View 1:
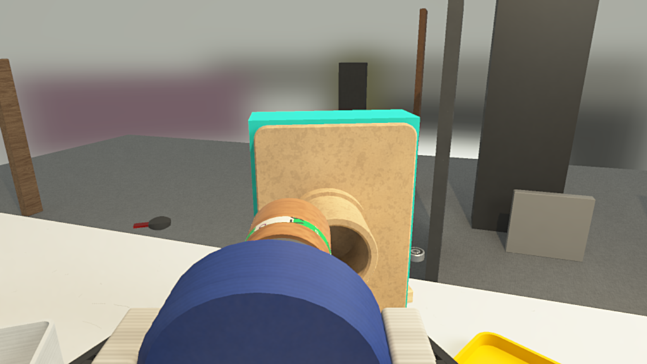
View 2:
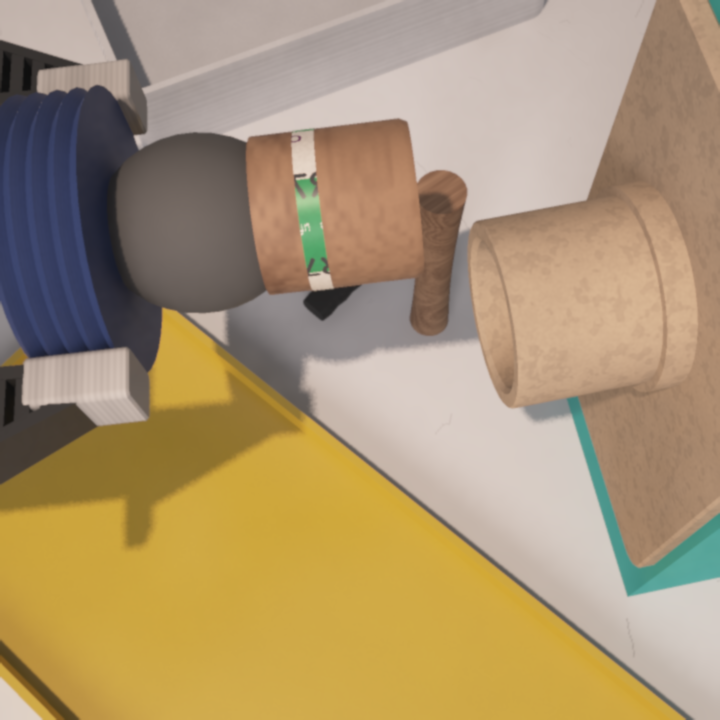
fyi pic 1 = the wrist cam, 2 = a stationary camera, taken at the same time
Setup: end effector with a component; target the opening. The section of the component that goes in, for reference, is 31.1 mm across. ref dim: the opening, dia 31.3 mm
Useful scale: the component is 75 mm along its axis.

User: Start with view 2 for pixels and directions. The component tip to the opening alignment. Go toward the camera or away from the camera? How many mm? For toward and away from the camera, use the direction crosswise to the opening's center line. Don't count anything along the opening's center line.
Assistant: Away, 8 mm

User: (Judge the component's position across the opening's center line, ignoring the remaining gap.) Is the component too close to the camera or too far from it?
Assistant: Too close

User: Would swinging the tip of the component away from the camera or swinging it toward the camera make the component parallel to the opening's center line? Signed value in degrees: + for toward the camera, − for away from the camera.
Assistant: -5.4

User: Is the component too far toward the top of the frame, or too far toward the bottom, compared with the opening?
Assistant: Too far toward the top

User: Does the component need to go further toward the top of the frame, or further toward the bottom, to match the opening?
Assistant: Further toward the bottom
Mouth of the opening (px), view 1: [334, 259]
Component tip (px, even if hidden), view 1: [290, 232]
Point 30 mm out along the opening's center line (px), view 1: [345, 298]
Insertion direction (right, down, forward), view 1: [-0.10, -0.30, 0.95]
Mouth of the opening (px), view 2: [491, 315]
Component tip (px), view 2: [415, 198]
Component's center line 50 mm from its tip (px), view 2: [163, 228]
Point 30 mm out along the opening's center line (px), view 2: [349, 342]
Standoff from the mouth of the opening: 12 mm
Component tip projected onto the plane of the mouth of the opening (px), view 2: [476, 186]
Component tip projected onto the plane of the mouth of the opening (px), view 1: [289, 220]

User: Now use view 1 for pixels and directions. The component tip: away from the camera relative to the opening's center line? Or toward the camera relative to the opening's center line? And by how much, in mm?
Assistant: Toward, 22 mm

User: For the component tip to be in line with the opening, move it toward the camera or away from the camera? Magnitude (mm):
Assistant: Away, 22 mm

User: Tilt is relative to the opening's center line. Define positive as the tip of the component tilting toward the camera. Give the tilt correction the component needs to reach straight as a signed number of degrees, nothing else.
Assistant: -2.0

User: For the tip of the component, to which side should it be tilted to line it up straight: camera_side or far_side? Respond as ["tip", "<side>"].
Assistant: ["tip", "far_side"]
